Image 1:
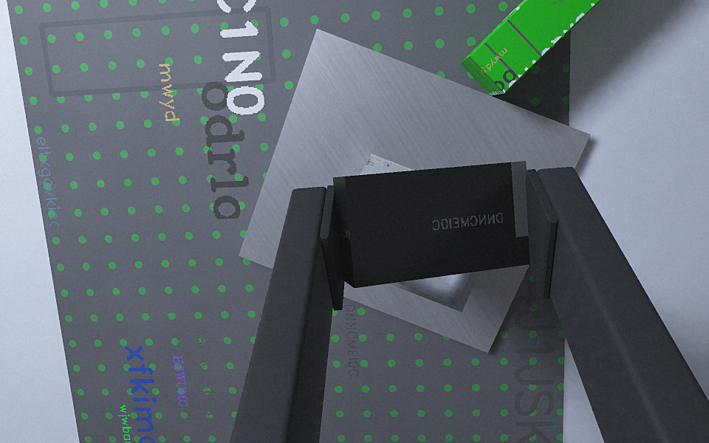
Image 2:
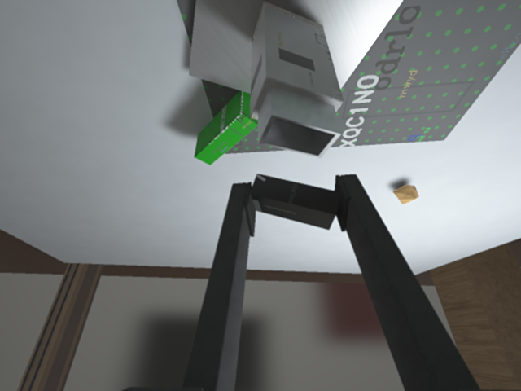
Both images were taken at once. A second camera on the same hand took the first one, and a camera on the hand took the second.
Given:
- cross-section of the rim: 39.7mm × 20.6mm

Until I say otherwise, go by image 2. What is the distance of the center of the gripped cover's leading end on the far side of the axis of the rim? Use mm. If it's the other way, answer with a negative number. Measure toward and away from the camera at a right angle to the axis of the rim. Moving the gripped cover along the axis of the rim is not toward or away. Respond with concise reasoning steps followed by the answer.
Image 2: leading end at [296, 192], rim at [298, 138]
Image 1: leading end at [422, 219], rim at [412, 257]
Let g be the gap along the axis, d the offset away from image 2's camera, and s the offset to the right in image 2
s ≈ -4.1 mm
In image 2 it looks 28.3 mm out along the axis: 0.72 g + 0.69 d + 0.01 s = 28.3
In image 1 it looks -9.0 mm out along the axis: 0.26 g - 0.96 d + 0.04 s = -9.0
Solving: g = 24.2 mm, d = 15.8 mm
Answer: 15.8
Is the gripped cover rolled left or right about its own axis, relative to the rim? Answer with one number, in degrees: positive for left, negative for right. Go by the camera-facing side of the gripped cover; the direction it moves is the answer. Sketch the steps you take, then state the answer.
Across its leading end, its midline runs from [259, 183] to [337, 201]
Matched to the rim, that would run from [261, 176] to [330, 207]
So it's rolled about 25° left
Answer: 25
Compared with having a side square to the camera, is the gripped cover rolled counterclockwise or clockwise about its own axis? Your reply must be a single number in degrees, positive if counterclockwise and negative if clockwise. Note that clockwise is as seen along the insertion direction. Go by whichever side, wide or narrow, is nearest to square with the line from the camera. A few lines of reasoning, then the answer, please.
Across its leading end, its midline runs from [259, 183] to [337, 201]
Square to the camera, that would run from [259, 181] to [336, 203]
So it's rolled about 6° counterclockwise
Answer: 6
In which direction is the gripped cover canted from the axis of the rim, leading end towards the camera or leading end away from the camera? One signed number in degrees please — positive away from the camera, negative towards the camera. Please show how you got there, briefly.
Leading end at [296, 192]
10 mm back along its center line: [292, 208]
If it were straight, that would be at [298, 208]
The difference has a component of 0.7 px away from the camera
At about 0.89 px/mm, that's 0.7 / 0.89 = 0.8 mm
Its tail end leans asin(0.8 / 10) = 5° that way, so its leading end points towards the camera
Answer: -5
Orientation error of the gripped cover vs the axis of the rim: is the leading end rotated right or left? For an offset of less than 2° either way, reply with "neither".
right
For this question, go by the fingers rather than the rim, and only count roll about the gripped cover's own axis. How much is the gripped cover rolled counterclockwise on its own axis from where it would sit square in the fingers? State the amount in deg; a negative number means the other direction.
0
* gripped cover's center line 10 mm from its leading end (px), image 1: [438, 221]
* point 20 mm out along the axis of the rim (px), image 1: [415, 277]
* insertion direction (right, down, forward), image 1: [0.08, -0.19, 0.98]
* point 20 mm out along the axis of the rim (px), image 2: [302, 167]
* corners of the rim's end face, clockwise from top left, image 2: [271, 114], [341, 134], [320, 158], [258, 143]
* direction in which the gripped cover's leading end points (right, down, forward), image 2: [0.31, -0.88, 0.36]
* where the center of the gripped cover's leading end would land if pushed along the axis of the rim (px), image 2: [293, 158]
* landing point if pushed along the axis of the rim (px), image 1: [418, 203]
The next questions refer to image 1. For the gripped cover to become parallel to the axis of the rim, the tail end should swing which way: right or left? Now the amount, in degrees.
18° left
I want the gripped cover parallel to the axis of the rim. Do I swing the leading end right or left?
right
